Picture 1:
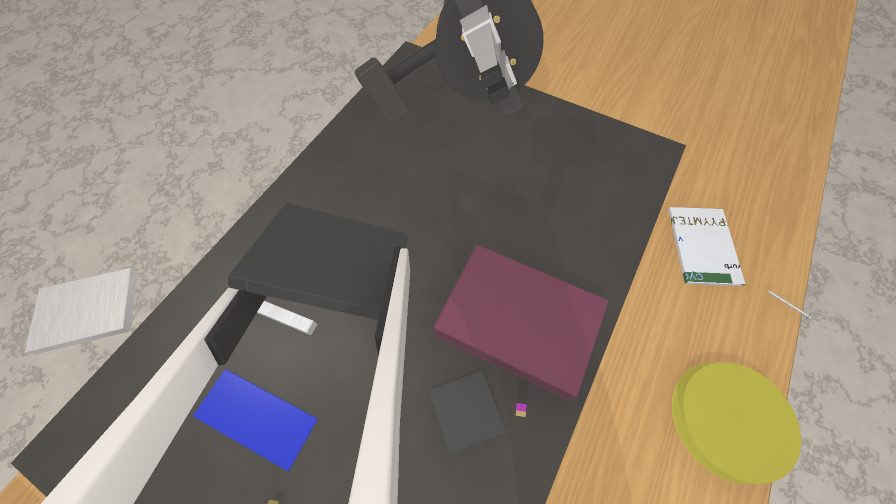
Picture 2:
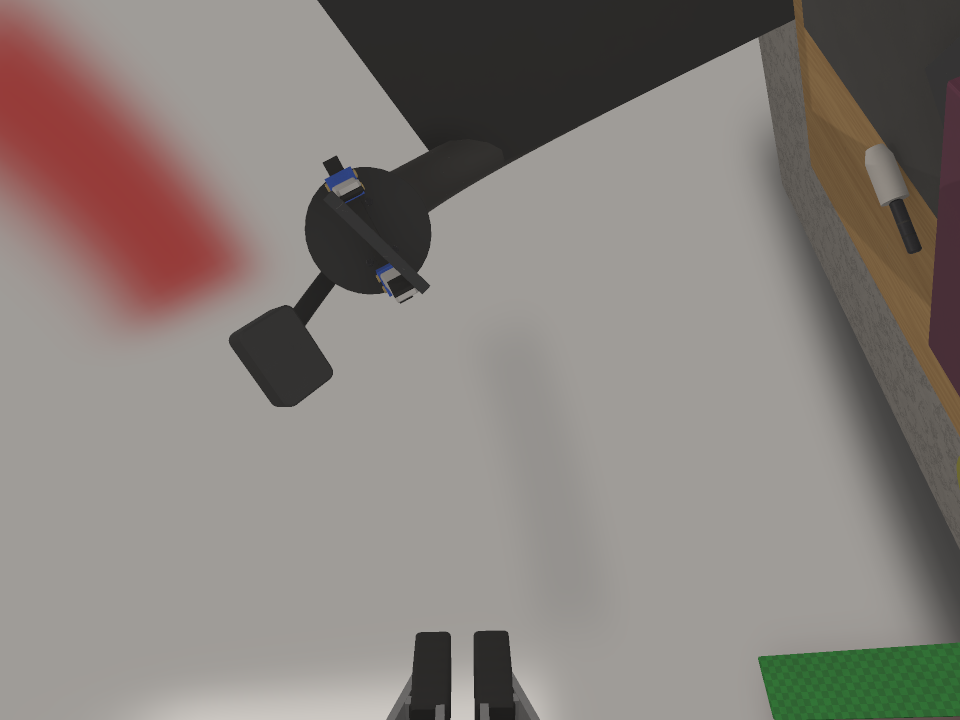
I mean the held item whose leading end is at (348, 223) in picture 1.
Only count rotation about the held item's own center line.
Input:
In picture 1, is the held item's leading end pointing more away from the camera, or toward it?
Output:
Away
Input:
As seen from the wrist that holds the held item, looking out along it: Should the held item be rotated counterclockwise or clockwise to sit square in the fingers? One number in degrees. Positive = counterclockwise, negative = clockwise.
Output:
18
